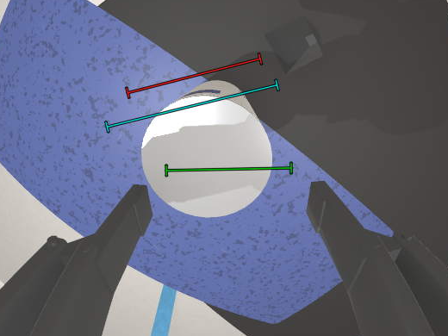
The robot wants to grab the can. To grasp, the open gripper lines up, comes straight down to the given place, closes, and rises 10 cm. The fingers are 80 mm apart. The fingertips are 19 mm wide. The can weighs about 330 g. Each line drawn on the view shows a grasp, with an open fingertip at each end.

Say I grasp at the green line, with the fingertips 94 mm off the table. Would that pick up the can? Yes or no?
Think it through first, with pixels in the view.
Open fingertips: (166, 170) and (291, 167)
Way in: a finger hits the can at (154, 190).
Answer: No
